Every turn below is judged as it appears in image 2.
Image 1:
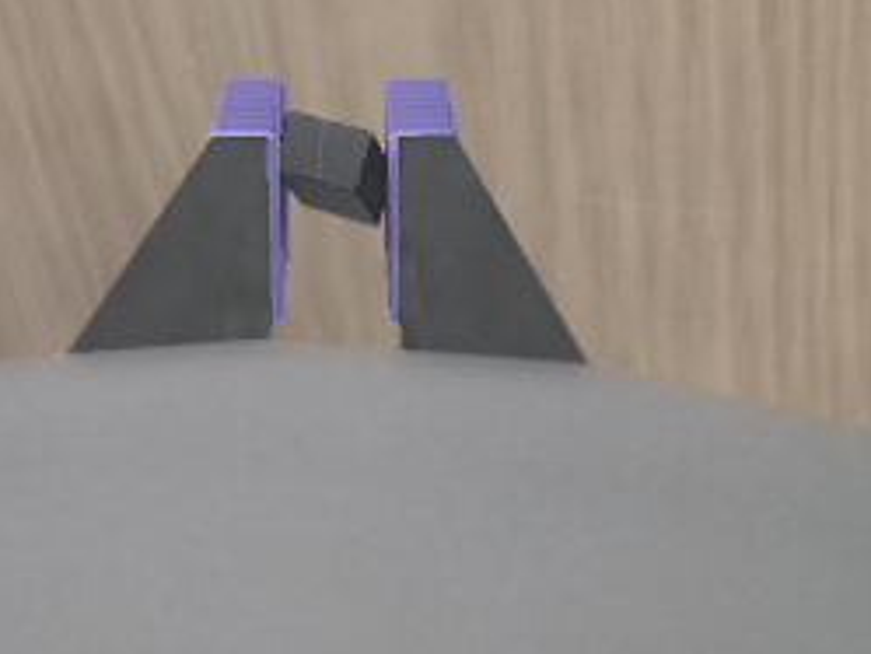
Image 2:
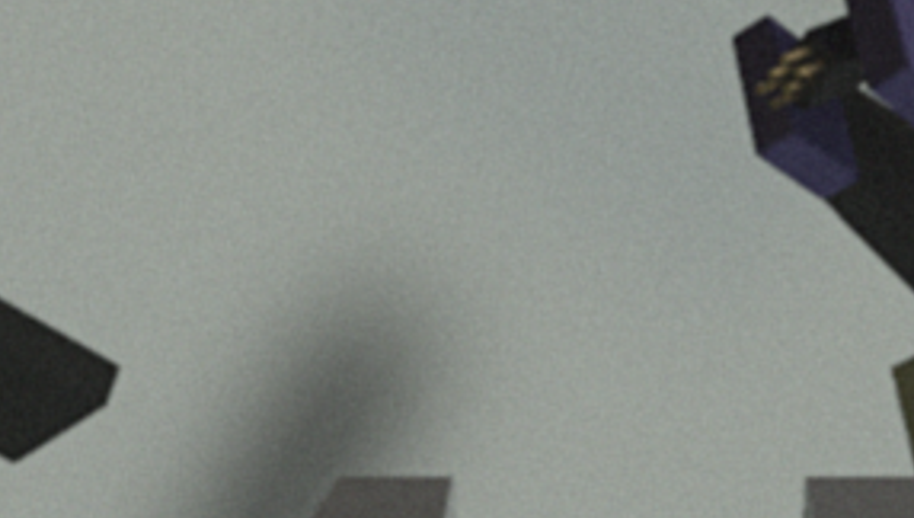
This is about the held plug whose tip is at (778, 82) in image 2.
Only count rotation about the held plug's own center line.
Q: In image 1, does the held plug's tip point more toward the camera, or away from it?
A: Away

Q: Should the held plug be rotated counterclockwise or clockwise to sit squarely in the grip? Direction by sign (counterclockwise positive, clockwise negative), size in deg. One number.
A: -18

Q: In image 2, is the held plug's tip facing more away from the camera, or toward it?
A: Toward

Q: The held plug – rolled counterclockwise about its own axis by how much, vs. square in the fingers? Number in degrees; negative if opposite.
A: 18
